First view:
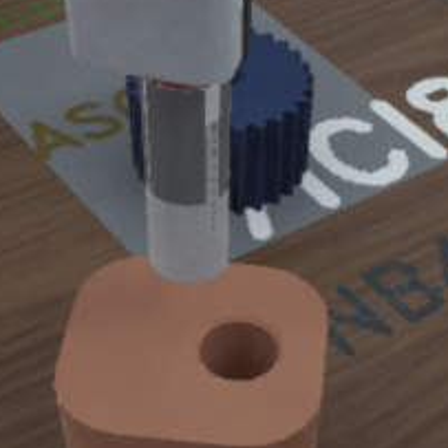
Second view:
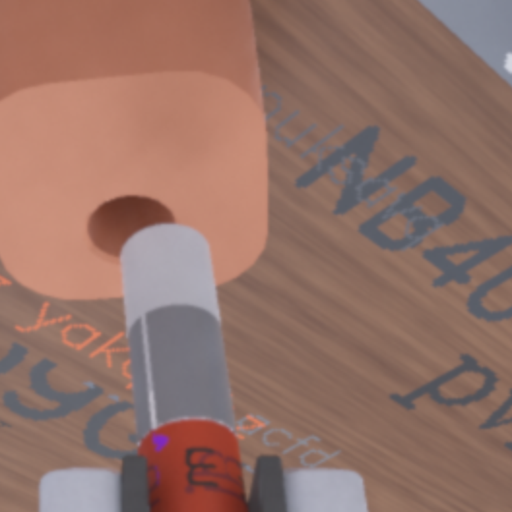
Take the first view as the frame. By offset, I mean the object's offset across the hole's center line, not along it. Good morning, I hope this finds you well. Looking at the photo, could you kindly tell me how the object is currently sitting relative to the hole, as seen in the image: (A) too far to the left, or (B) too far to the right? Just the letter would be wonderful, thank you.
A

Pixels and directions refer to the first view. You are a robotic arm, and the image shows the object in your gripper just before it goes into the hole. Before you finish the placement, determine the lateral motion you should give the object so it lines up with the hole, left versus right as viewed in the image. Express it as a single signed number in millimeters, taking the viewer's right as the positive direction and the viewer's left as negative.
+6.8 mm

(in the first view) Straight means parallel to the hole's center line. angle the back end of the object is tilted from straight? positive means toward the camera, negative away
-3°

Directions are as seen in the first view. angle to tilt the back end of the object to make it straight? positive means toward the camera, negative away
+3°

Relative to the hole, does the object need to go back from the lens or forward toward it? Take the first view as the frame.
Forward toward the lens, 5.4 mm.

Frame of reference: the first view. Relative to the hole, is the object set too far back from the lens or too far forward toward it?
Too far back from the lens, 5.4 mm.
